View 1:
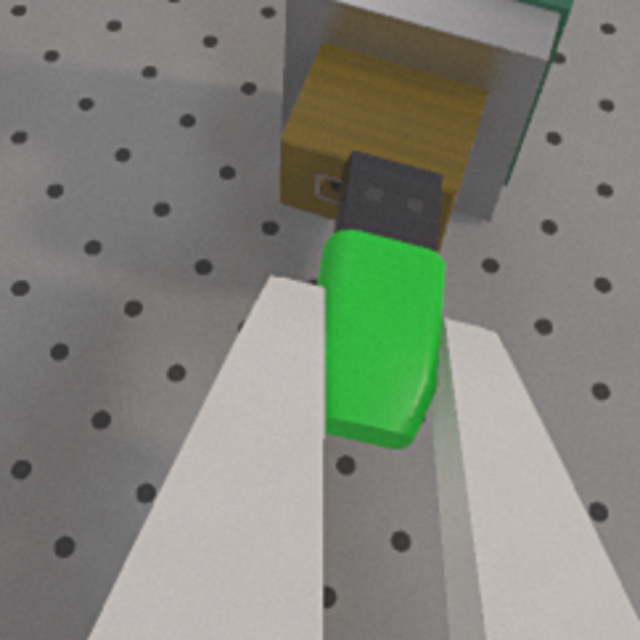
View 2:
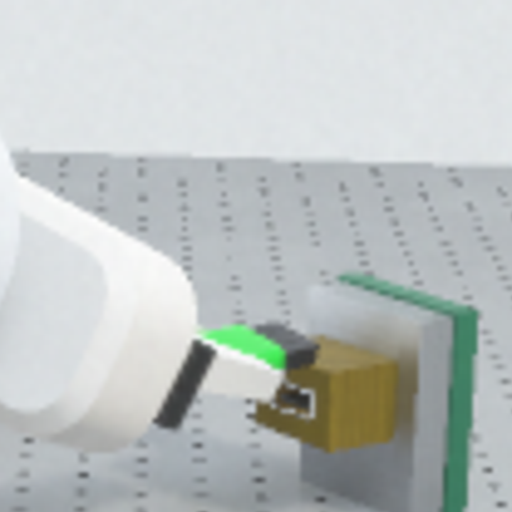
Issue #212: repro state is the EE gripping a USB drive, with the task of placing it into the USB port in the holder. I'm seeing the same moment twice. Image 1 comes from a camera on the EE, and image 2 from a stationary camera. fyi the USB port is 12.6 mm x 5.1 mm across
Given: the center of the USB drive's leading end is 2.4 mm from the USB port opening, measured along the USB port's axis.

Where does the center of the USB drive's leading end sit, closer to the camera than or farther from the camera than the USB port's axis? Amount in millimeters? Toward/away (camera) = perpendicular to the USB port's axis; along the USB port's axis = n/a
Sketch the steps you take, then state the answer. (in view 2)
View 2: tip at x=296, y=342, USB port at x=291, y=398
View 1: tip at x=392, y=170, USB port at x=362, y=199
Let g be the gap along the axis, d the offset away from view 2's camera, and s the offset downward in view 2
s ≈ -11.1 mm
In view 2 it looks -2.9 mm out along the axis: 0.79 g + 0.61 d + 0.01 s = -2.9
In view 1 it looks 2.4 mm across the axis (right is positive): -0.91 d + 0.42 s = 2.4
Solving: g = 2.5 mm, d = -7.8 mm
Final answer: 7.8 mm closer
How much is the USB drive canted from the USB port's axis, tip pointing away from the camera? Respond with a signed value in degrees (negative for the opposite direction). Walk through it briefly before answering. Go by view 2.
If it were straight, the USB drive would be seen about 52° from end-on
It's seen about 41° from end-on
Its back end leans 52 - 41 = 11° closer to the camera, so its tip points farther from the camera
Final answer: 11
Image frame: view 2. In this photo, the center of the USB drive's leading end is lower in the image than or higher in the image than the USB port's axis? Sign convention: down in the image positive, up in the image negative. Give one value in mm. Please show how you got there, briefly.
Tip at x=296, y=342, USB port at x=291, y=398
Gap along the axis ≈ 2.4 mm
Pushed straight in, it lands at x=305, y=341
Its miss has a component of 54.6 px up in the image
Scale that way ≈ 4.92 px/mm
Offset = 54.6 / 4.92 = 11.1 mm
Final answer: -11.1
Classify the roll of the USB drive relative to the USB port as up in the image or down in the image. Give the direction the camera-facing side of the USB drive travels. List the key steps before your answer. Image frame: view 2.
Across its tip, its midline runs from x=294, y=352 to x=299, y=332
Matched to the USB port, that would run from x=295, y=353 to x=297, y=331
So it's rolled about 13° down in the image
Final answer: down
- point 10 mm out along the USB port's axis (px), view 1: x=339, y=260
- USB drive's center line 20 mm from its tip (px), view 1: x=377, y=313
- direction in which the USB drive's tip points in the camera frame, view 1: [0.13, -0.81, 0.57]
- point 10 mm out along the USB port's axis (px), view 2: x=252, y=405
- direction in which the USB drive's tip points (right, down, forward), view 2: [0.68, -0.18, 0.71]
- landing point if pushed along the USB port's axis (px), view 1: x=397, y=155
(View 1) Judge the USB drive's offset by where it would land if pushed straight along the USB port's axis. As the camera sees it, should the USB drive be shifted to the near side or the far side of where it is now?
the far side
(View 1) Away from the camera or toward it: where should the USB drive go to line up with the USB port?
Away from it
